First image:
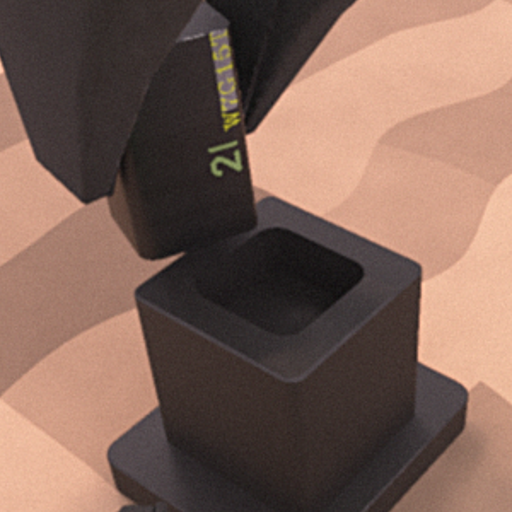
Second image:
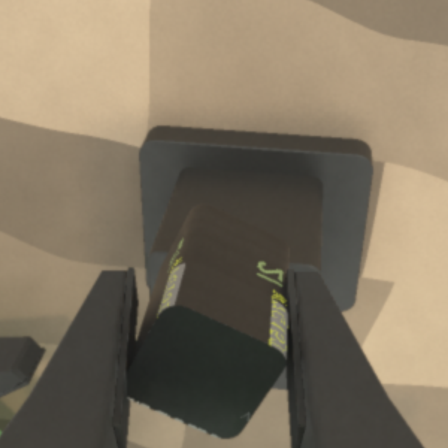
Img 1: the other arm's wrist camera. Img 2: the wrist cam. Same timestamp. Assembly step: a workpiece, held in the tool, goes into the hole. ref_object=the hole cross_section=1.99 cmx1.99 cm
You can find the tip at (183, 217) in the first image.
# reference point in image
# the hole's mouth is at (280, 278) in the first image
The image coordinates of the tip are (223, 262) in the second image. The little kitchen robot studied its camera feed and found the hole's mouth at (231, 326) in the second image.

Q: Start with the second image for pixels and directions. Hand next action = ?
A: Tilt the workpiece's back end 5 degrees away from the camera, pivoting on its tip. Turn it 24 degrees counterclockwise, as seen from its back end. Move the workpiece 3.8 mm right and 17.3 mm away from the camera. Then slide it straight in.

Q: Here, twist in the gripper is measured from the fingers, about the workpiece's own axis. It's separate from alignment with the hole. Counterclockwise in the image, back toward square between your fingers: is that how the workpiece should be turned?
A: Yes

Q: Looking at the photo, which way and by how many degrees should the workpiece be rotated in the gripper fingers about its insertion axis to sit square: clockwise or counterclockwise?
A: counterclockwise, 24°
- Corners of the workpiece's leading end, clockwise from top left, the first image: (105, 207), (217, 174), (264, 226), (145, 265)
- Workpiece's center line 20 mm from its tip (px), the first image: (157, 90)
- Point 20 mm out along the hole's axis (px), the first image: (270, 160)
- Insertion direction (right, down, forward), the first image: [-0.01, 0.68, 0.73]
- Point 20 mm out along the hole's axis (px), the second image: (216, 406)
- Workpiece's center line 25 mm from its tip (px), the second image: (205, 354)
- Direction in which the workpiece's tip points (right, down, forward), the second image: [0.10, -0.44, 0.89]
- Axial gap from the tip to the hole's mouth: 3.9 mm
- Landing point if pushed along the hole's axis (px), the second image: (225, 249)
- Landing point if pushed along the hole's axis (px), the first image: (186, 238)
